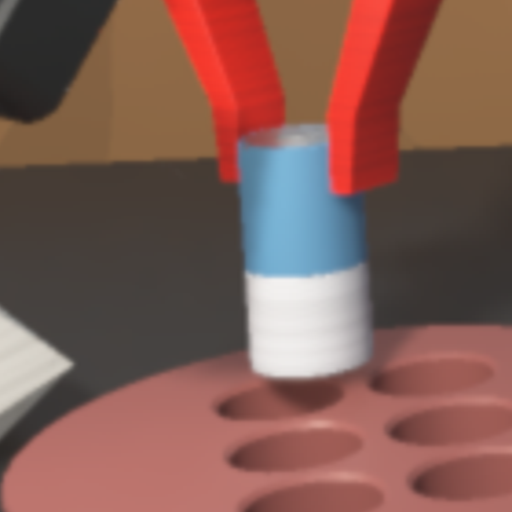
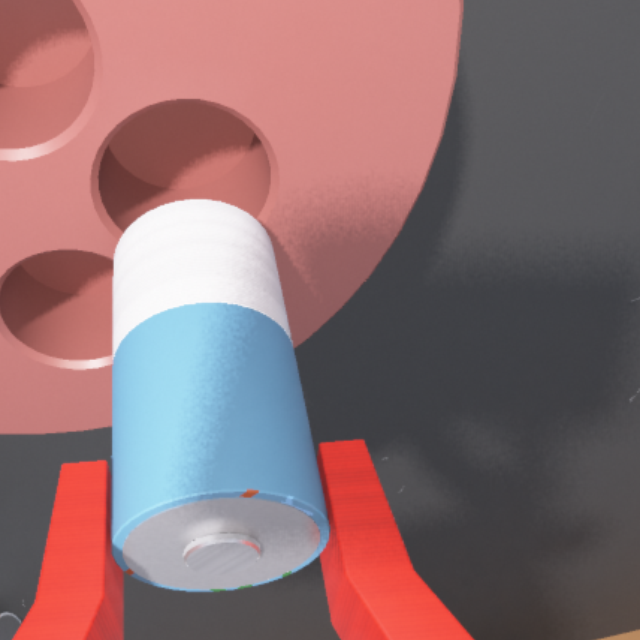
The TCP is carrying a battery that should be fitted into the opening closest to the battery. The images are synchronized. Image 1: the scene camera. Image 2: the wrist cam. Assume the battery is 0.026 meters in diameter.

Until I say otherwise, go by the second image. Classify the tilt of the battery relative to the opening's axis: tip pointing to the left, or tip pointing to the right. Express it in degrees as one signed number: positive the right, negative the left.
0
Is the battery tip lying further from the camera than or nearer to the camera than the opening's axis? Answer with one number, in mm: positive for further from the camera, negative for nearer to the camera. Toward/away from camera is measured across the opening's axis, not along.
11.2
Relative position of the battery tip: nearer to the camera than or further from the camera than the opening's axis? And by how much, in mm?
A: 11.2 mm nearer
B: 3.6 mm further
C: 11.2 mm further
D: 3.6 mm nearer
C
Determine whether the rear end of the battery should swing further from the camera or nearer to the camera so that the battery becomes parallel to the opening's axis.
Nearer
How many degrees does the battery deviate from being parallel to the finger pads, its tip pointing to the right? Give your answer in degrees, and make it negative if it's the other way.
0
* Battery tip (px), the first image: (313, 361)
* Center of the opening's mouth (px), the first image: (280, 397)
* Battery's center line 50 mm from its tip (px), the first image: (298, 135)
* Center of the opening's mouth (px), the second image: (185, 189)
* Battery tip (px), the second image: (193, 264)
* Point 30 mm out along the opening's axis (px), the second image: (196, 324)
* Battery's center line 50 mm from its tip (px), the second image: (221, 548)
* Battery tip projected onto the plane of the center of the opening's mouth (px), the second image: (192, 247)
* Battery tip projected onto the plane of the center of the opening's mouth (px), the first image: (314, 380)
